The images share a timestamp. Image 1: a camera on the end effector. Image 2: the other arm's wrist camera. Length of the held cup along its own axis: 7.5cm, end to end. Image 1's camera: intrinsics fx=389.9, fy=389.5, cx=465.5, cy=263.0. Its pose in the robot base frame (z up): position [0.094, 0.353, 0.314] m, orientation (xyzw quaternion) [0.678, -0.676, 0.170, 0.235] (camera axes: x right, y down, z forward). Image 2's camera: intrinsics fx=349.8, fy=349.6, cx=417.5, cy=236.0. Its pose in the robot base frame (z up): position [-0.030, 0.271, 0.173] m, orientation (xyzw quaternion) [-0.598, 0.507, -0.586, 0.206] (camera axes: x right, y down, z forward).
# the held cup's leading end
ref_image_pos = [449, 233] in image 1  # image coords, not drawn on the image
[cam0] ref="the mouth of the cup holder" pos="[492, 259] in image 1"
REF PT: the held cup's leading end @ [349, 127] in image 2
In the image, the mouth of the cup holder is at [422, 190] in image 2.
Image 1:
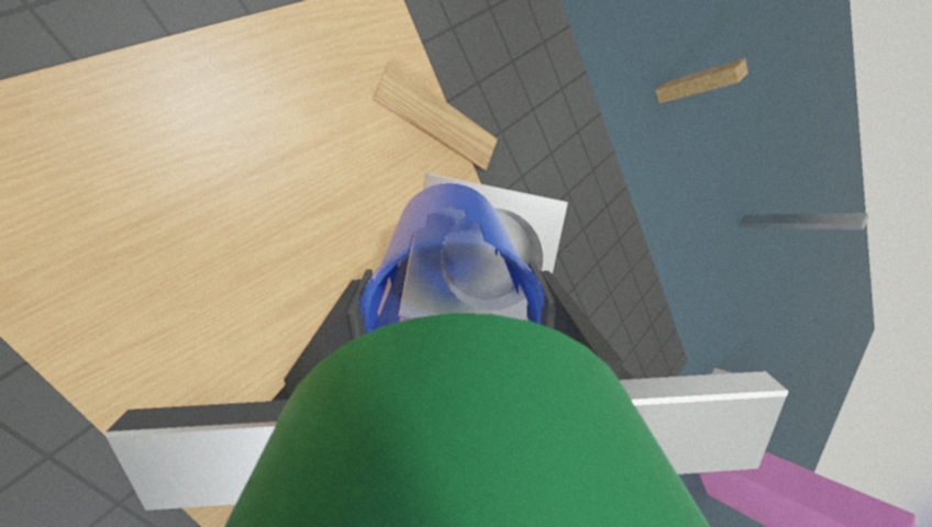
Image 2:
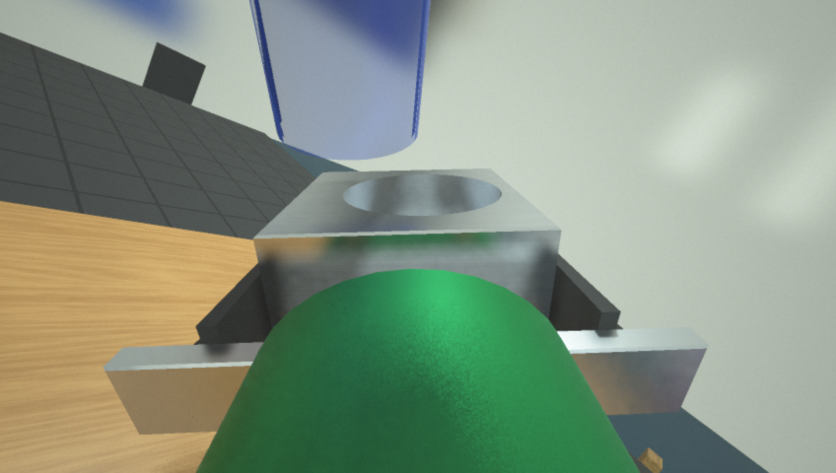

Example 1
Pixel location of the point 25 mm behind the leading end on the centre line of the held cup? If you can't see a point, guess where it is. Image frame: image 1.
[450, 255]
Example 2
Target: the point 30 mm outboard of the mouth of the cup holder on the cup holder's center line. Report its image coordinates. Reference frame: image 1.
[499, 265]
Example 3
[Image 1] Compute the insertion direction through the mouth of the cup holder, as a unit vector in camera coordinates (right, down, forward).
[-0.04, -0.09, 1.00]
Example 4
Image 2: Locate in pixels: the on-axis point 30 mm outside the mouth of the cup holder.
[420, 92]
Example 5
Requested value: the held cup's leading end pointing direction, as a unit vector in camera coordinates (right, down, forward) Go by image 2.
[-0.08, 0.77, 0.64]
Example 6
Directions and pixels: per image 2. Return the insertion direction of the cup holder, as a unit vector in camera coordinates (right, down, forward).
[0.02, 0.93, 0.38]
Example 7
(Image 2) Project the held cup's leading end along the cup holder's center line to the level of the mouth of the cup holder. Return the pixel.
[354, 186]
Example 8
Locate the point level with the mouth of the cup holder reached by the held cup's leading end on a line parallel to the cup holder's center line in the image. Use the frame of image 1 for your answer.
[449, 233]
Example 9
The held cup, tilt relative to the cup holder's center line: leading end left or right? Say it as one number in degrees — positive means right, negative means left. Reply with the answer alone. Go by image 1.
-1
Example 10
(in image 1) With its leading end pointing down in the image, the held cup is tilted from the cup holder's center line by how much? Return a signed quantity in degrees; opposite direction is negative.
-18
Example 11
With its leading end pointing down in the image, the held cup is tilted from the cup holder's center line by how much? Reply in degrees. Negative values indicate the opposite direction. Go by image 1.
-18
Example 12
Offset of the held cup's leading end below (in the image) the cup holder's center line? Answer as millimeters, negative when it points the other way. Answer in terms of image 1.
-13.0
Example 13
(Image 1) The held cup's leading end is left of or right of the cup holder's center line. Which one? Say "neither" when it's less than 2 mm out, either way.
left
